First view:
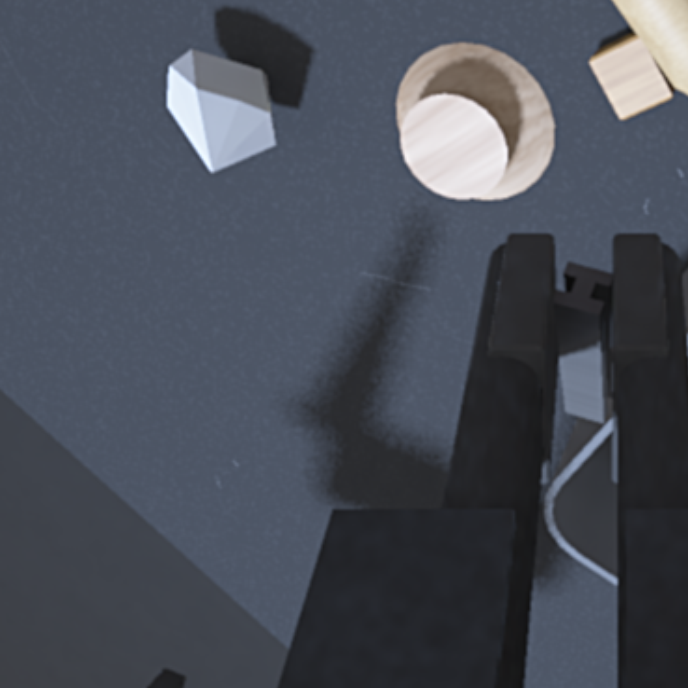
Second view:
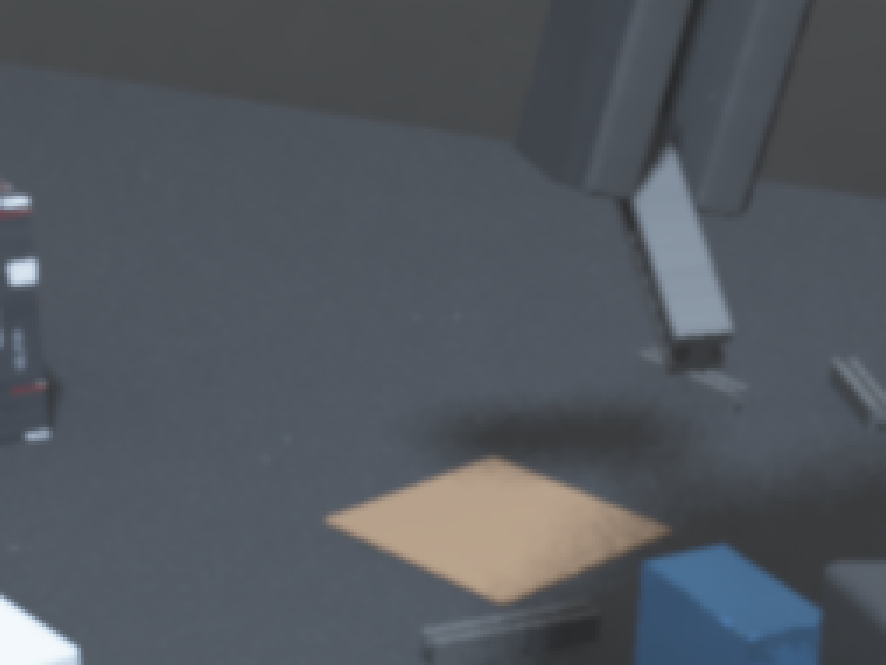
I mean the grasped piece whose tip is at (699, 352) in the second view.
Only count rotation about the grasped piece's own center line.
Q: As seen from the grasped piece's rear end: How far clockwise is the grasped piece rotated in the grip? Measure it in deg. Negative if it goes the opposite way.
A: 17
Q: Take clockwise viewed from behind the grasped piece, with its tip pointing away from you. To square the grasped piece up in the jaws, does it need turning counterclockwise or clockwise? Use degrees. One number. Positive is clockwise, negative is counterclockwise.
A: -17
